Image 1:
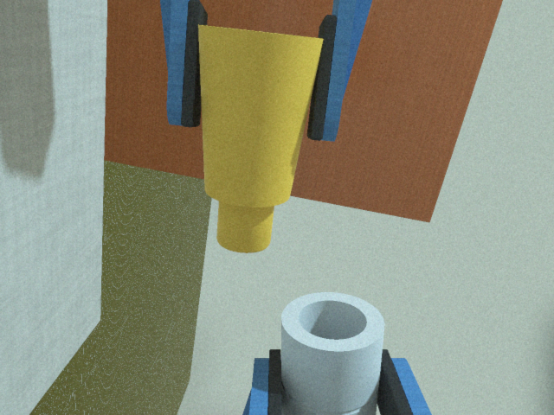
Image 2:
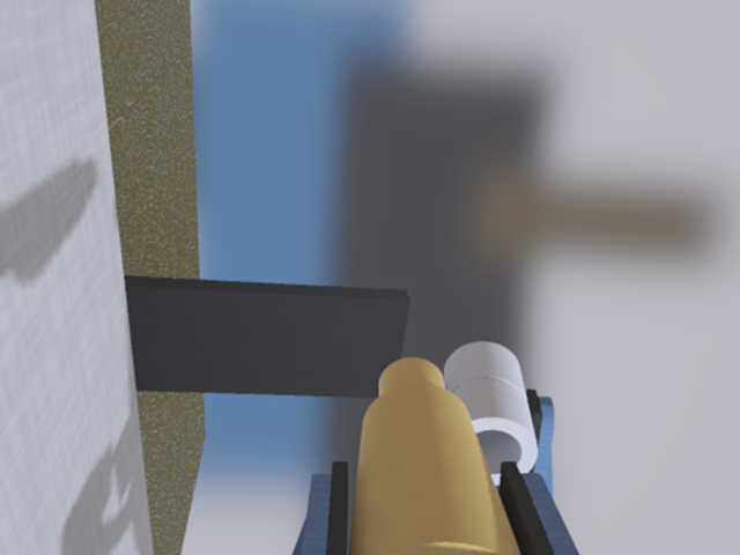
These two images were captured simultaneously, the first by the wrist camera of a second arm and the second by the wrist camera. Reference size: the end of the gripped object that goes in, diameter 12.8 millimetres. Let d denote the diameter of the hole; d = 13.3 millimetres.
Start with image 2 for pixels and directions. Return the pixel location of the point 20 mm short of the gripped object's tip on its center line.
(419, 456)
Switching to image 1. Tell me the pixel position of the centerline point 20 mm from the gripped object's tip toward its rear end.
(250, 159)
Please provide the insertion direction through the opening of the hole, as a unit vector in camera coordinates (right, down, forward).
[0.00, 0.94, 0.35]
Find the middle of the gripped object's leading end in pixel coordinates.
(243, 241)
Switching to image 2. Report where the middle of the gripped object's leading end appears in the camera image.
(411, 382)
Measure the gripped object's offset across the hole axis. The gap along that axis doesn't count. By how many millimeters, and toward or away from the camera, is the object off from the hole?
24.6 mm toward the camera.
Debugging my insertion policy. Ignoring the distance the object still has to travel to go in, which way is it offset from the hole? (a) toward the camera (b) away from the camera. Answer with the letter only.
a
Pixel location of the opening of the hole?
(491, 452)
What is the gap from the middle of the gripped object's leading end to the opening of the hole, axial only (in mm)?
6.3
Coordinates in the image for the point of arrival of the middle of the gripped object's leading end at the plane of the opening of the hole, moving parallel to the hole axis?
(411, 363)
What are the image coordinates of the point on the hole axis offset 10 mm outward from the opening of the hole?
(495, 487)
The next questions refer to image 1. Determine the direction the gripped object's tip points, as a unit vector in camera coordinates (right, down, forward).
[-0.10, 0.93, 0.36]
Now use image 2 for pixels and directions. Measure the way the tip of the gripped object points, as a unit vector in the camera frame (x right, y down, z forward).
[-0.02, -0.48, 0.88]
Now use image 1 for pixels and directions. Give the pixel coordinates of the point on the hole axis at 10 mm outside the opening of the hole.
(334, 273)
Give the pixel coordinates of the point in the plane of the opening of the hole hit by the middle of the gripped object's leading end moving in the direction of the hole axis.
(244, 265)
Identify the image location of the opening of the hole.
(332, 318)
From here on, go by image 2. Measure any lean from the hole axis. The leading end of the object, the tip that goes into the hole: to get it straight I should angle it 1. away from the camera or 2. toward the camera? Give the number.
1
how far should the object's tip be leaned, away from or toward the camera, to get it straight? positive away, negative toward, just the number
+2°
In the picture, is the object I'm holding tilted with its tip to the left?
Yes
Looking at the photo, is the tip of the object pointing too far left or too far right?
It's pointing too far left.
